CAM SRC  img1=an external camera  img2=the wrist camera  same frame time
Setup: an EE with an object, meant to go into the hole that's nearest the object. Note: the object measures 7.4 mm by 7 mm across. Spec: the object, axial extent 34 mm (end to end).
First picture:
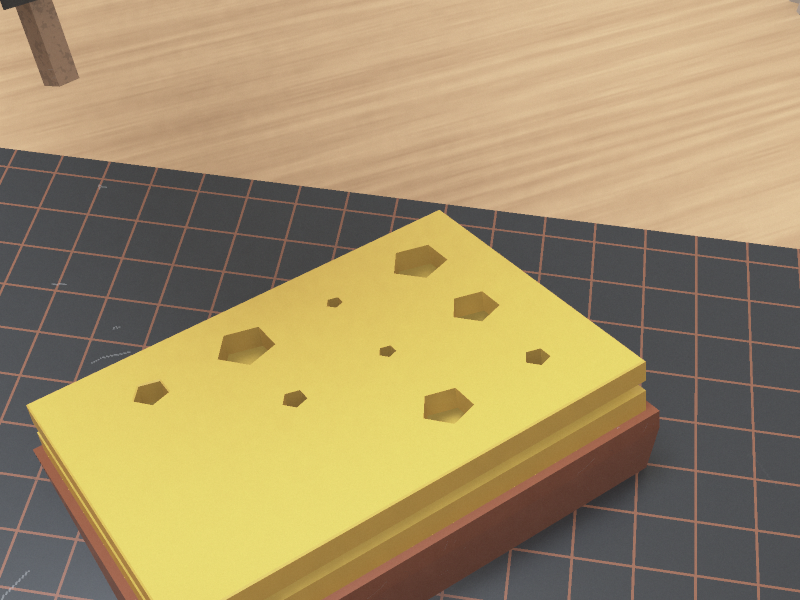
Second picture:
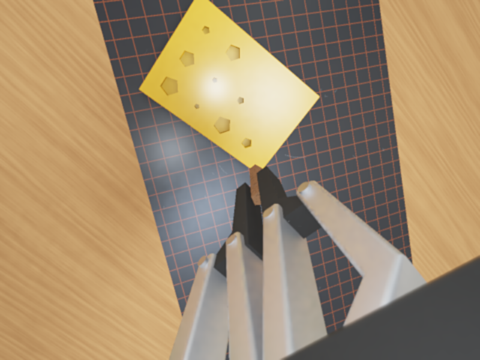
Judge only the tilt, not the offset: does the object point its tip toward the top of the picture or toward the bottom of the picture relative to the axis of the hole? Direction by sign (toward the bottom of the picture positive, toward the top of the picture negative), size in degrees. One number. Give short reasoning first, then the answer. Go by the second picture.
Tip at (255, 170)
30 mm back along its center line: (258, 194)
If it were straight, that would be at (264, 187)
The difference has a component of 6.9 px toward the bottom of the picture
At about 1.94 px/mm, that's 6.9 / 1.94 = 3.6 mm
Its tail end leans asin(3.6 / 30) = 7° that way, so its tip points toward the top of the picture
=> -7

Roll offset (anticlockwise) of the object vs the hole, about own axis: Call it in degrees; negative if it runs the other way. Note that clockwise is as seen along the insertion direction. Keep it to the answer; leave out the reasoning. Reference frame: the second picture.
-11
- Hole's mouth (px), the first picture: (150, 392)
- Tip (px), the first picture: (63, 79)
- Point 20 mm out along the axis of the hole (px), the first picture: (129, 328)
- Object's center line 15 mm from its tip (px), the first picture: (37, 9)
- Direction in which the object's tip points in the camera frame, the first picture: [0.20, 0.84, 0.50]
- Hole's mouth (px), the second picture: (246, 143)
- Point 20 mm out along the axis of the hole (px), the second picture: (249, 147)
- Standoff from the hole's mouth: 82.3 mm
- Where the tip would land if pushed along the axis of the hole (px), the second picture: (242, 143)
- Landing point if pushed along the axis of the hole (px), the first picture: (157, 381)

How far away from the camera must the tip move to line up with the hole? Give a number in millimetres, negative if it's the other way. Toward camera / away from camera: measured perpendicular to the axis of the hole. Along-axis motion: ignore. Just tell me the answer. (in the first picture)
-2.8
